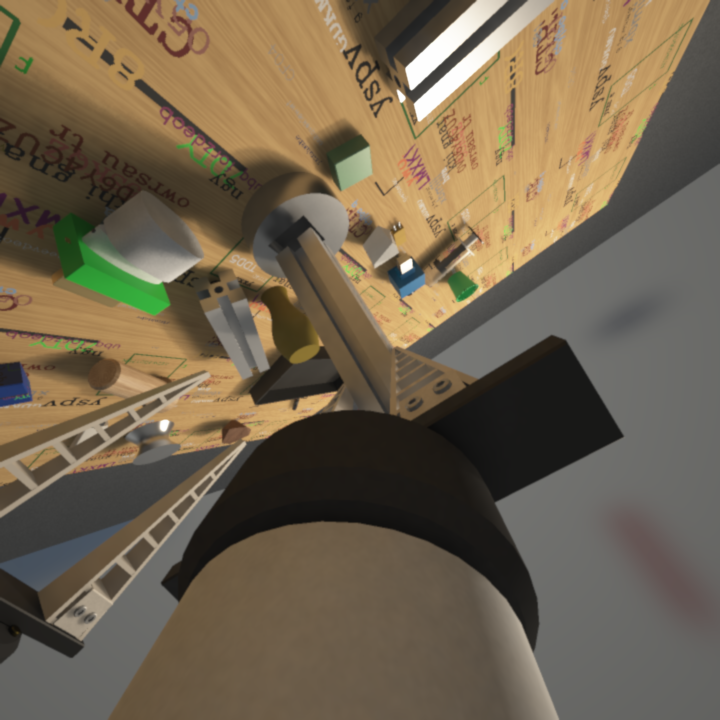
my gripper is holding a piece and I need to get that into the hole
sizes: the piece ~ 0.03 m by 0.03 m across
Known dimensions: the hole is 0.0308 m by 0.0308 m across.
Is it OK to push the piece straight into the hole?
Yes. It's lined up and straight, so guide it straight in.
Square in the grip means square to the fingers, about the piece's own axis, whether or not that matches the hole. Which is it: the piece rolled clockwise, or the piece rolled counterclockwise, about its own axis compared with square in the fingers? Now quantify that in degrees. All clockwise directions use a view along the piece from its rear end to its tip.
0°
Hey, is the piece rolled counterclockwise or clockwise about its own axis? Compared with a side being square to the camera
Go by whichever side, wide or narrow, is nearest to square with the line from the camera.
Counterclockwise
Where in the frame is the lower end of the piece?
(304, 253)
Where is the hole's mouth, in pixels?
(297, 242)
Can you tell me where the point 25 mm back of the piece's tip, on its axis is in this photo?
(320, 280)
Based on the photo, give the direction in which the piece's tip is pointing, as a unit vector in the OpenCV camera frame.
[-0.48, -0.82, 0.33]
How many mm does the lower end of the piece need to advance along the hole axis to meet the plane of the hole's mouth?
10.6 mm
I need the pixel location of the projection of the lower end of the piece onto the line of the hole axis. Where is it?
(304, 253)
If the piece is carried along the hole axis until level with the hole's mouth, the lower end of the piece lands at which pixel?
(297, 242)
